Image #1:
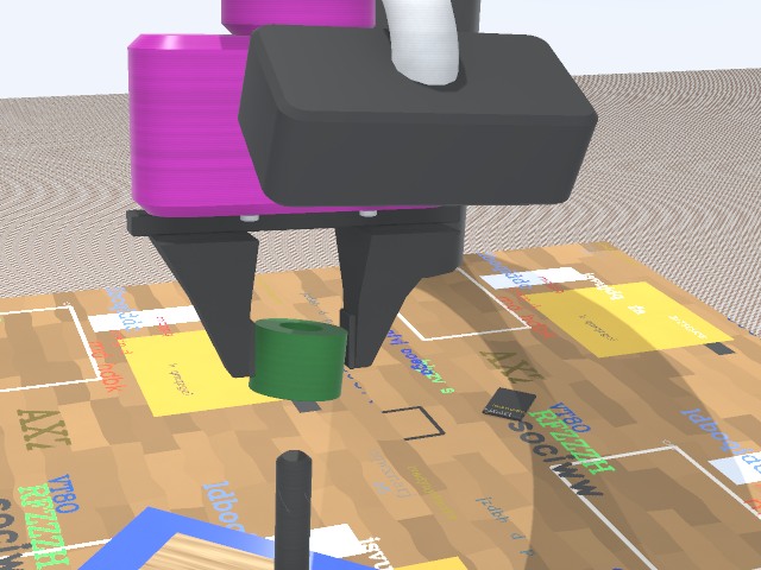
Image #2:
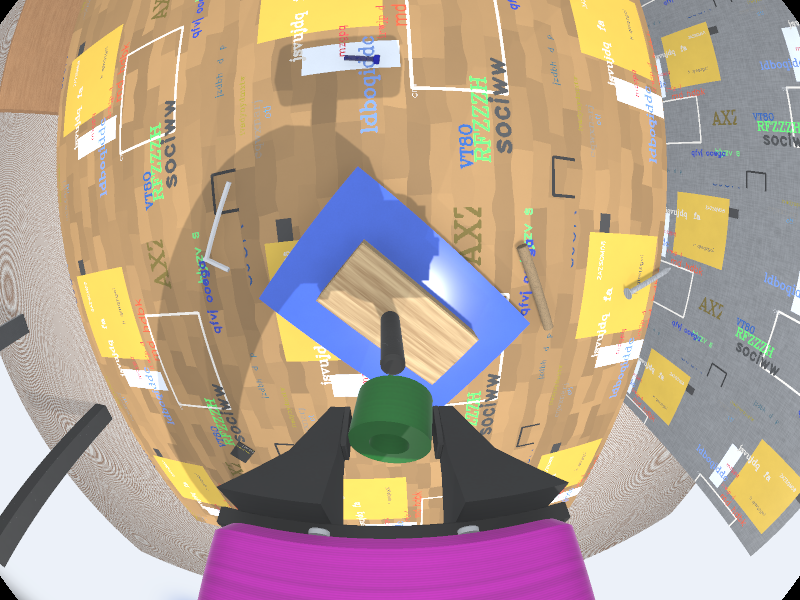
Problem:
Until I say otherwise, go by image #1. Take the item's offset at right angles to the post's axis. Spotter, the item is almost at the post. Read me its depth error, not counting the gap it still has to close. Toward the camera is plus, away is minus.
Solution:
-0.9 mm

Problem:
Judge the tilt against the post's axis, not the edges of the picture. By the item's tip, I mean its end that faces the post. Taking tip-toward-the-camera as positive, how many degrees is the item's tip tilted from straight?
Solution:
14.3 degrees

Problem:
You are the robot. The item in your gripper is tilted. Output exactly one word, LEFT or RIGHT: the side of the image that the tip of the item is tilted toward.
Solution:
LEFT

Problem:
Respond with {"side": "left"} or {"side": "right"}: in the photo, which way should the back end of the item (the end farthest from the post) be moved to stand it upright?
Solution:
{"side": "left"}

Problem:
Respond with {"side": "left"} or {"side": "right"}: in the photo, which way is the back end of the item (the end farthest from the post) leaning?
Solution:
{"side": "right"}
